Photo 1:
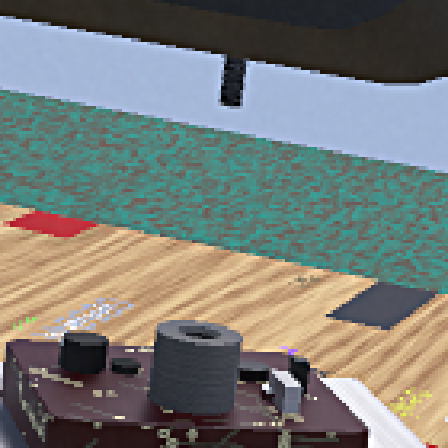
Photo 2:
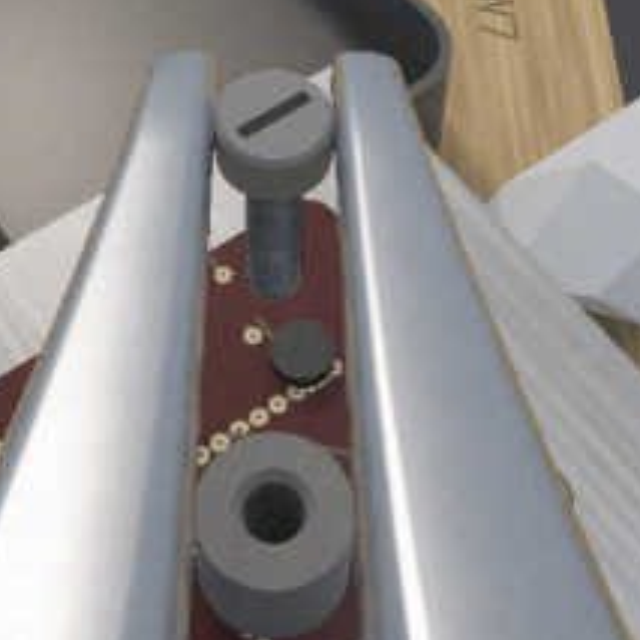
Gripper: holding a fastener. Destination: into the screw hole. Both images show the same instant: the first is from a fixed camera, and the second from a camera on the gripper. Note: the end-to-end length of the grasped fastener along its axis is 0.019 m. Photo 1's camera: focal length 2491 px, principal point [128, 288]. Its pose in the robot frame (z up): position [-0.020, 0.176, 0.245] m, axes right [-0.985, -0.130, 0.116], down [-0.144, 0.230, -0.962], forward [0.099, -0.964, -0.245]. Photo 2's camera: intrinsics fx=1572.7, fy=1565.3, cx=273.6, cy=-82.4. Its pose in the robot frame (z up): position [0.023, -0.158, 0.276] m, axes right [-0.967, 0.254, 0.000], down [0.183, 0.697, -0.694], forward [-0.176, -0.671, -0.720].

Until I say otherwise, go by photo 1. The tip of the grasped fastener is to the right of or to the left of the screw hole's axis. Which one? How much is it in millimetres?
right, 0.2 mm
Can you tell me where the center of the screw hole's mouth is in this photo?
[199, 332]
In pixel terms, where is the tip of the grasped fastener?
[230, 104]
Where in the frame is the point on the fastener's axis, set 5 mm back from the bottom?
[234, 73]
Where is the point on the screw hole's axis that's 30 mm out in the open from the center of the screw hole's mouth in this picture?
[222, 151]
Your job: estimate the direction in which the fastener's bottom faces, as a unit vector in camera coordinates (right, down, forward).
[-0.12, 0.96, 0.25]
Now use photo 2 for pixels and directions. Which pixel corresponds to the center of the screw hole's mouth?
[273, 508]
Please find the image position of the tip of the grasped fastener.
[274, 277]
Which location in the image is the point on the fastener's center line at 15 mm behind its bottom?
[274, 153]
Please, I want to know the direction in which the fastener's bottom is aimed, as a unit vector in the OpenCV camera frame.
[0.00, 0.69, 0.72]
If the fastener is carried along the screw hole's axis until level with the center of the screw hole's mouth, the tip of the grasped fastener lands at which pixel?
[274, 501]
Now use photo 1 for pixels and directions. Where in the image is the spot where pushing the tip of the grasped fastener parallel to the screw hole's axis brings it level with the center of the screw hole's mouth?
[200, 331]
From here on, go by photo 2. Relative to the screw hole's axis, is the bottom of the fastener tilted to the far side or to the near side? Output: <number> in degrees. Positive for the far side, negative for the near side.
0
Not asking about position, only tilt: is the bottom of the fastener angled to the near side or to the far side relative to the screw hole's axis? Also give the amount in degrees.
0 deg
